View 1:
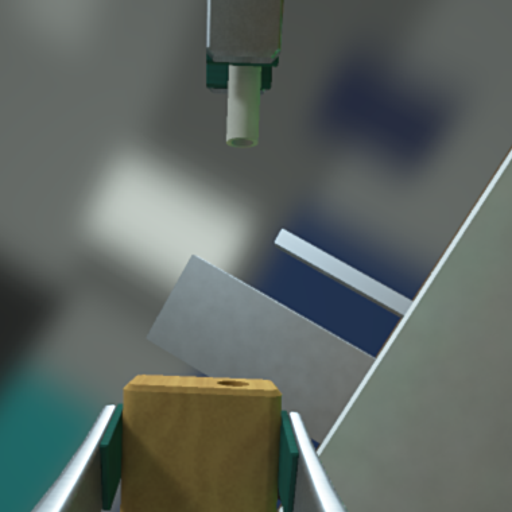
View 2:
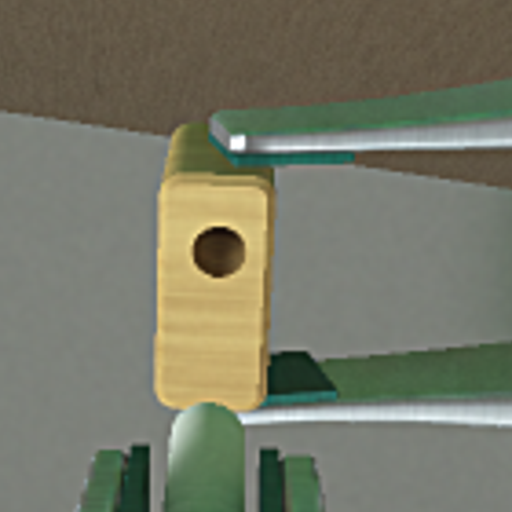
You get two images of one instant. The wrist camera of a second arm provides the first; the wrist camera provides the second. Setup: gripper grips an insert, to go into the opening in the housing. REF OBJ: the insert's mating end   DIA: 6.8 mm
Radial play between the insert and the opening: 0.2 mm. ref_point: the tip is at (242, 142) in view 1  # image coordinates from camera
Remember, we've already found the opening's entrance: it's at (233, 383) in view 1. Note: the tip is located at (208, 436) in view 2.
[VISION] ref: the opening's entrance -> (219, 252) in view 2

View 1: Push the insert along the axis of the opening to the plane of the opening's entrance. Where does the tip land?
(232, 383)

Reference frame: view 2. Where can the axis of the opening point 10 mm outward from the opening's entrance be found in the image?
(217, 278)

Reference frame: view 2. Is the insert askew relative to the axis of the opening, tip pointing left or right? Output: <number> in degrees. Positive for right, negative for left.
0

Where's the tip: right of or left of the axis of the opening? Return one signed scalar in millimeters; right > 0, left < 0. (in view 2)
0

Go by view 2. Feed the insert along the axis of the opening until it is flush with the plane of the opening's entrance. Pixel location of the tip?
(218, 252)

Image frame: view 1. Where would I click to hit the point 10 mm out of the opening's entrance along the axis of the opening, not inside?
(234, 338)

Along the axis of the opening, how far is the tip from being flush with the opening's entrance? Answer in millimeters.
52 mm

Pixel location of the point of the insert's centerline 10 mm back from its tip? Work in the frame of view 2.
(205, 490)

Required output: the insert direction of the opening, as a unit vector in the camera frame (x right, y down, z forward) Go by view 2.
[0.04, -0.30, 0.95]
